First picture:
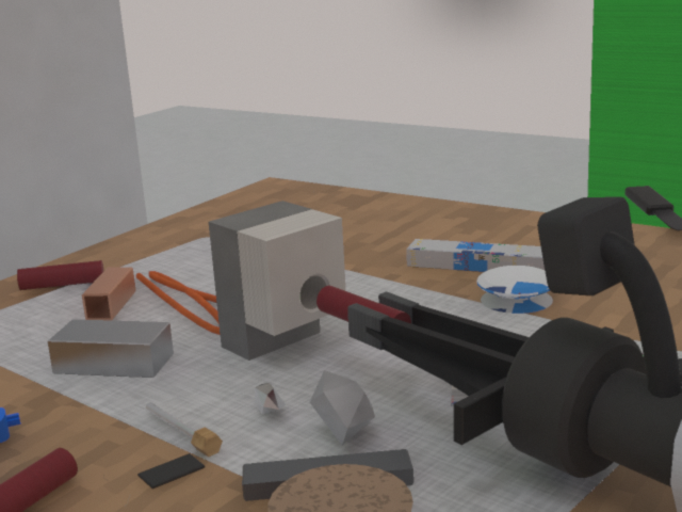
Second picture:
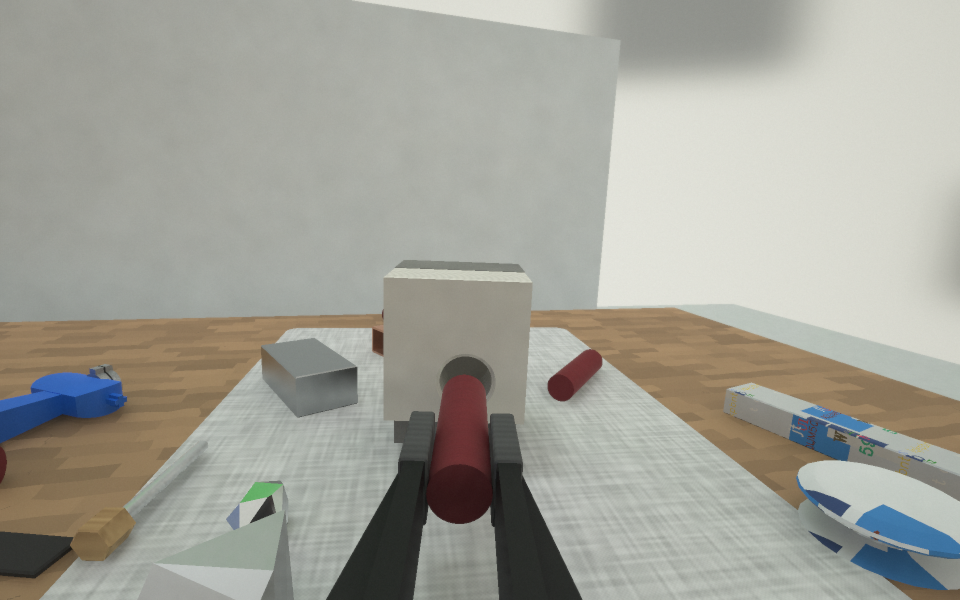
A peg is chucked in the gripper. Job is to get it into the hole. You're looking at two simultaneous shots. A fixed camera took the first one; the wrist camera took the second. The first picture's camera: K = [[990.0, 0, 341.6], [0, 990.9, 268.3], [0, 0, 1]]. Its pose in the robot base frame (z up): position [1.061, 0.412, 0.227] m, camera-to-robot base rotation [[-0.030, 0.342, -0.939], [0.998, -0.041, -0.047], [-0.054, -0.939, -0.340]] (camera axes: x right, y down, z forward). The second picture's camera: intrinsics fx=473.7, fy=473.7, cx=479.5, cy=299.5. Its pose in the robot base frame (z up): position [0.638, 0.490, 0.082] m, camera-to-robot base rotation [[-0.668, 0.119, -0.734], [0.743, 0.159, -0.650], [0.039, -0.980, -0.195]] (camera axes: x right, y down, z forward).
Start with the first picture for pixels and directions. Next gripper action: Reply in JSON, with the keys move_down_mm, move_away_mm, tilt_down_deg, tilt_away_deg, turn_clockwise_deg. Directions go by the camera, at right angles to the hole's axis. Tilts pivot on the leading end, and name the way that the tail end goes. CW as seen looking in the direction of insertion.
{"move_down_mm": -0.7, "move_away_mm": 0.1, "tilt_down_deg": 0, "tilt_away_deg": 0, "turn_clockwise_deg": 0}
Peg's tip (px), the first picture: (327, 298)
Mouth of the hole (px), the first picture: (315, 293)
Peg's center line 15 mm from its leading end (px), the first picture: (343, 305)
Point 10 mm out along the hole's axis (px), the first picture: (325, 297)
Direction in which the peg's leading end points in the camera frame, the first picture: [-0.66, -0.22, 0.72]
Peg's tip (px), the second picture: (464, 395)
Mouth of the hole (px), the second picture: (465, 382)
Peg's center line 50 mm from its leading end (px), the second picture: (460, 467)
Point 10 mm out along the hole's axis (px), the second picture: (465, 392)
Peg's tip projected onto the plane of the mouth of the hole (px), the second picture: (464, 383)
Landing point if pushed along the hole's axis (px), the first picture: (314, 294)
